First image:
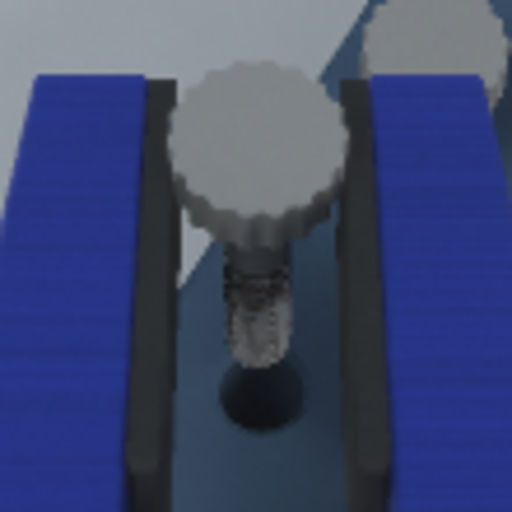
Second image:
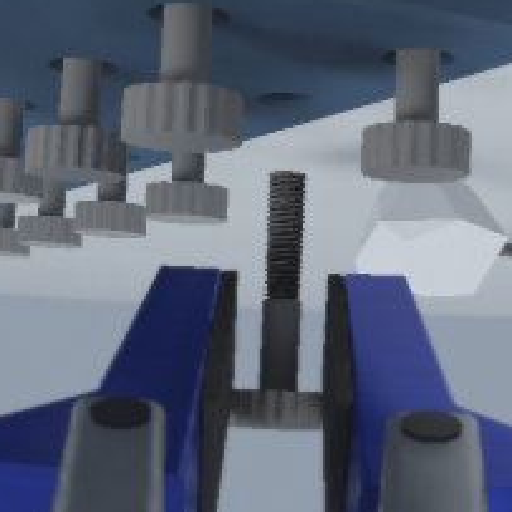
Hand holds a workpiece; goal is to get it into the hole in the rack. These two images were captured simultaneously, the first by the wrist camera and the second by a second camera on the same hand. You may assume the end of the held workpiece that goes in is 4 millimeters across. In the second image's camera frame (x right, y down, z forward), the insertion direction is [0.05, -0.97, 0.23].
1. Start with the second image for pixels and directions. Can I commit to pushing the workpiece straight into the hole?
Yes. It's lined up and straight, so slide it straight in.
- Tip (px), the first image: (257, 339)
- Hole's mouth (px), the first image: (261, 388)
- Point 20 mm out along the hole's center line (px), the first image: (261, 251)
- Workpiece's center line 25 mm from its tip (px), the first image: (257, 144)
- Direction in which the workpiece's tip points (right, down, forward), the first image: [0.00, 0.54, 0.84]
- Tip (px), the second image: (287, 173)
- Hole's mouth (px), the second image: (288, 100)
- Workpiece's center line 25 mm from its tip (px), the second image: (276, 420)
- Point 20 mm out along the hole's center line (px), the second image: (279, 294)
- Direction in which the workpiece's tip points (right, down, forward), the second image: [0.05, -0.97, 0.23]
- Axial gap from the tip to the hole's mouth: 7.7 mm
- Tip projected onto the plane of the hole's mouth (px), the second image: (290, 100)
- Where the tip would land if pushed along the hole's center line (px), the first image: (257, 387)
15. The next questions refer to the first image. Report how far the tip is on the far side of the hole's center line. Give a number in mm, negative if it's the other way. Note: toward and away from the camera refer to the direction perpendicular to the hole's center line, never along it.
0.1
